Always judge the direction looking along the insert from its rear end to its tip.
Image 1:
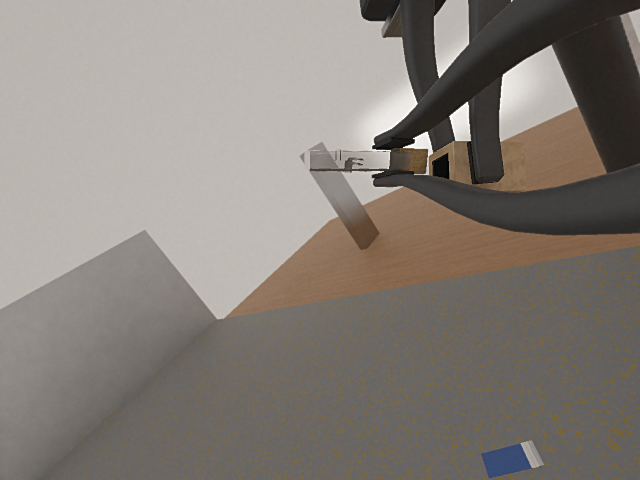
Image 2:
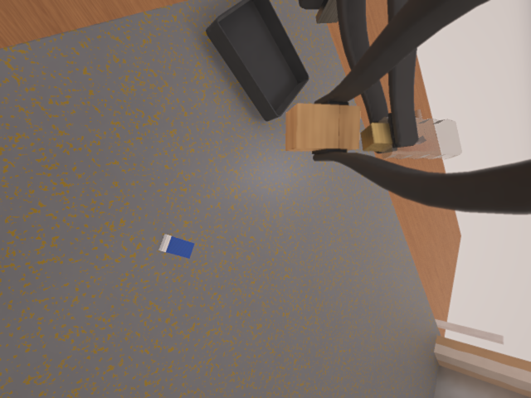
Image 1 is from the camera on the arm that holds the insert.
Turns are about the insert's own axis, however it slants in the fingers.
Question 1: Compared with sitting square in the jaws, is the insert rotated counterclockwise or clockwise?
Clockwise
